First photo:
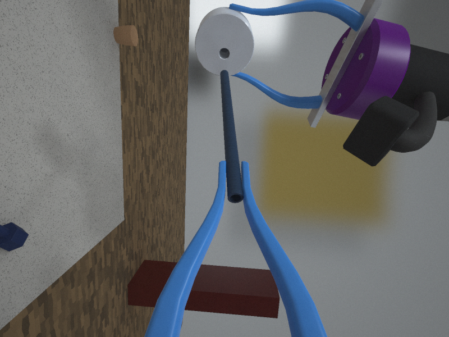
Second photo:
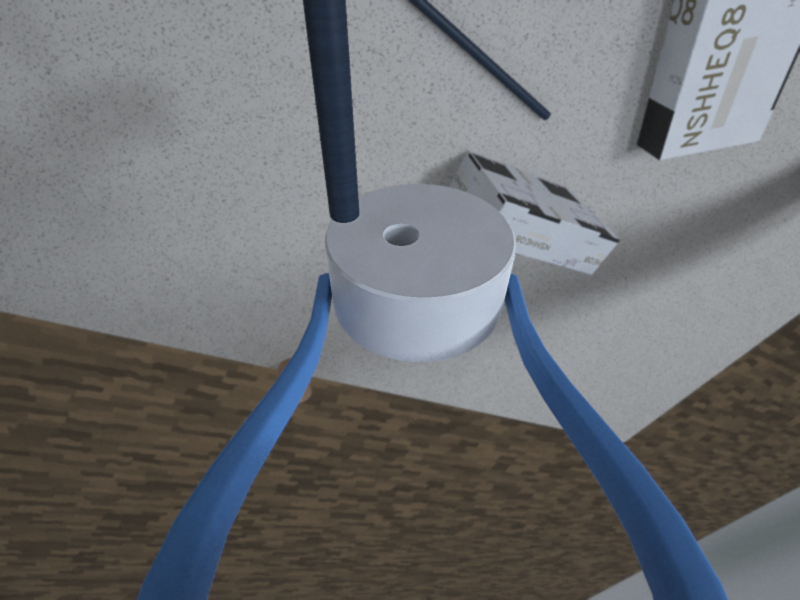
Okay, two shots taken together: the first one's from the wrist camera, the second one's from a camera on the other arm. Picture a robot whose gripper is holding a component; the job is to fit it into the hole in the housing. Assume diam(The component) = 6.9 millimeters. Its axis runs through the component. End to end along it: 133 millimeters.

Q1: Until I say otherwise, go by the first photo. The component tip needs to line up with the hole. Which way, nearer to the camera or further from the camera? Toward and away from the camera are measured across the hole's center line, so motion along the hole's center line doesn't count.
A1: nearer
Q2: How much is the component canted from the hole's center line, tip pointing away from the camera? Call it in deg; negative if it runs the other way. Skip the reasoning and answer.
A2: 0
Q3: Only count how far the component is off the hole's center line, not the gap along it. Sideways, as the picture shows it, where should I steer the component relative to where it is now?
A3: Further left
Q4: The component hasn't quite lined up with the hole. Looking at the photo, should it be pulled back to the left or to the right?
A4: It should be pulled back to the left.
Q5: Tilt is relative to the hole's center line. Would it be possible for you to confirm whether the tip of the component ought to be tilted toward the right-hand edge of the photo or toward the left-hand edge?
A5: It ought to be tilted toward the right-hand edge.
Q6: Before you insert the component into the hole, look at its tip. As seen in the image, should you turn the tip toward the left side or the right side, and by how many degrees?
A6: The right side, 3 degrees
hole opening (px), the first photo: [224, 53]
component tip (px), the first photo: [224, 74]
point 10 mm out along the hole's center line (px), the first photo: [224, 58]
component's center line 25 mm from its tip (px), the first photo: [225, 87]
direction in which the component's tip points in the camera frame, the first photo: [-0.04, -0.67, 0.74]
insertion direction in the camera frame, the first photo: [0.02, -0.68, 0.74]
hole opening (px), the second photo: [401, 234]
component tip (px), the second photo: [344, 213]
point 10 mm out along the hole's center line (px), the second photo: [401, 199]
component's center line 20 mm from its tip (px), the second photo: [336, 131]
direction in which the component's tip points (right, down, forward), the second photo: [-0.01, 0.67, 0.74]
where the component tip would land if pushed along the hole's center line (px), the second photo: [347, 241]
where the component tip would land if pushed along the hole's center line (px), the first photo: [224, 70]
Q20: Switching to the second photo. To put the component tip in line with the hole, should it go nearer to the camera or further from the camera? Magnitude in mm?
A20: 1.9 mm further
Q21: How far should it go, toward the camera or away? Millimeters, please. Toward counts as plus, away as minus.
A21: -1.9 mm
